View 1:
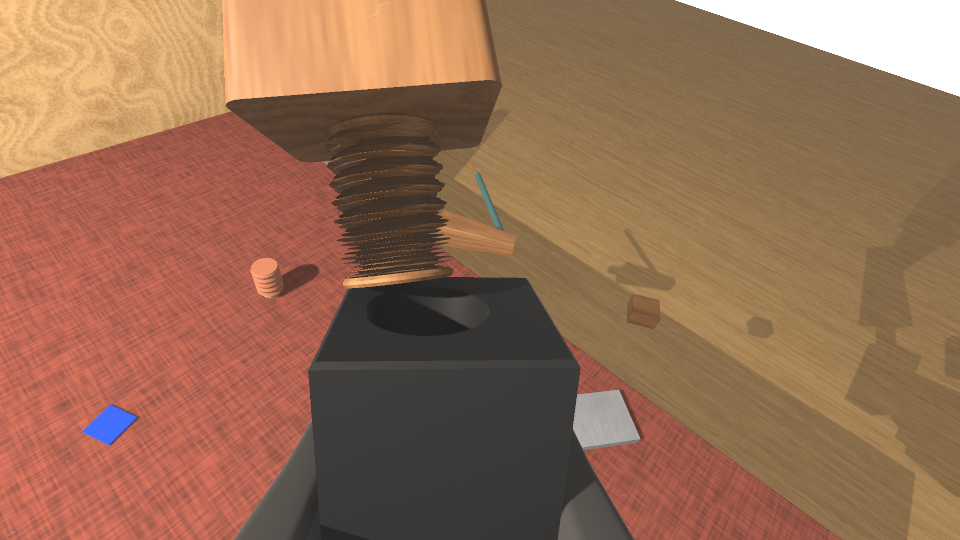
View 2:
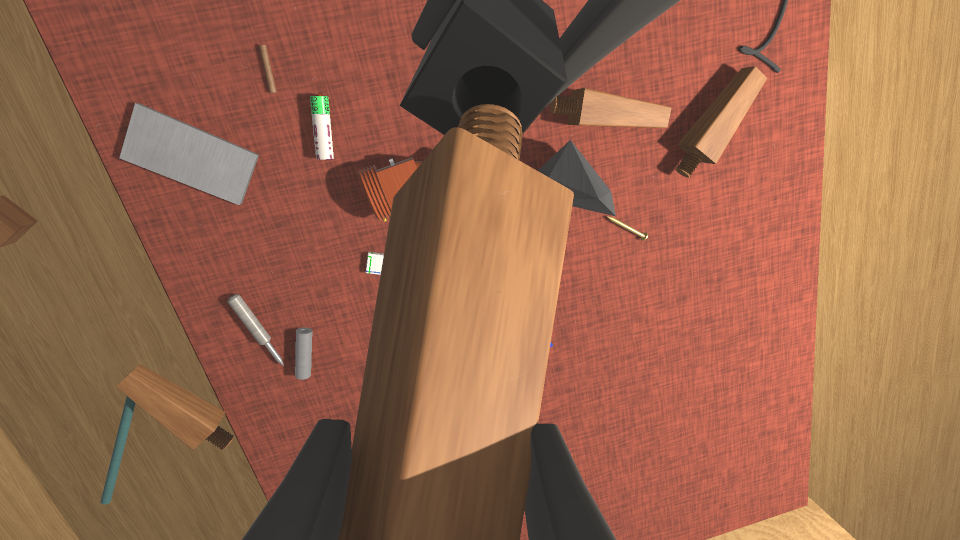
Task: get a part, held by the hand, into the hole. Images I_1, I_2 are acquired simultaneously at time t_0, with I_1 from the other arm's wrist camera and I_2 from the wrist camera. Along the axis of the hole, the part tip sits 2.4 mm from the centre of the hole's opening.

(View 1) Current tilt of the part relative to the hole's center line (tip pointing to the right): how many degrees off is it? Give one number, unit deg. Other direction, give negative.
7

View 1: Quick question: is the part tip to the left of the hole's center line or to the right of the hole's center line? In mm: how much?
left, 3.8 mm

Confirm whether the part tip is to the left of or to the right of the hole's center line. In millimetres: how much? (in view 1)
left, 3.8 mm

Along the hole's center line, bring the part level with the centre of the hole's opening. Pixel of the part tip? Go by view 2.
(491, 123)

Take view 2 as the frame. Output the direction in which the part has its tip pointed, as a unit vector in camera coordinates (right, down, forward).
[0.13, -0.87, 0.48]

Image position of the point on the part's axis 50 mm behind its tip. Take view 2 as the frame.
(460, 316)

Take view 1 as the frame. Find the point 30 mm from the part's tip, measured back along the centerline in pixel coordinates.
(374, 67)

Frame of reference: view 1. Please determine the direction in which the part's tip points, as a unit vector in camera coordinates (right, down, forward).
[0.11, 0.99, 0.03]

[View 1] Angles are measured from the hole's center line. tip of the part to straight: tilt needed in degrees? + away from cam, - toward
+17°

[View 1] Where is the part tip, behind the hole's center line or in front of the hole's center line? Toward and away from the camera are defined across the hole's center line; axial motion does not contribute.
behind

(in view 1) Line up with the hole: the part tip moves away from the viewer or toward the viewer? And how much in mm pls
toward, 4.1 mm

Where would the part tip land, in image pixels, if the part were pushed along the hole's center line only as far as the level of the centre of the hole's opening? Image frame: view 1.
(400, 297)

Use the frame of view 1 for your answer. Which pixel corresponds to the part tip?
(400, 281)

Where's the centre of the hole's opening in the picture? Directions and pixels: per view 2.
(487, 102)

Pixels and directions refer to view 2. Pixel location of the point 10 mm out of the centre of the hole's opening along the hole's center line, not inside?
(484, 120)

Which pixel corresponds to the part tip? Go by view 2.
(490, 128)

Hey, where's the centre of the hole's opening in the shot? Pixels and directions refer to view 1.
(427, 308)

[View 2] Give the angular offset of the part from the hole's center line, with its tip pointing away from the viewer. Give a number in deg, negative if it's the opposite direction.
-19

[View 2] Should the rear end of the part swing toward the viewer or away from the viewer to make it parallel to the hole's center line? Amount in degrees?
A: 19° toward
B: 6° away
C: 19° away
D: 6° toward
A

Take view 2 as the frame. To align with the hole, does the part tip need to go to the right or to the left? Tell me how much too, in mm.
left, 1.6 mm
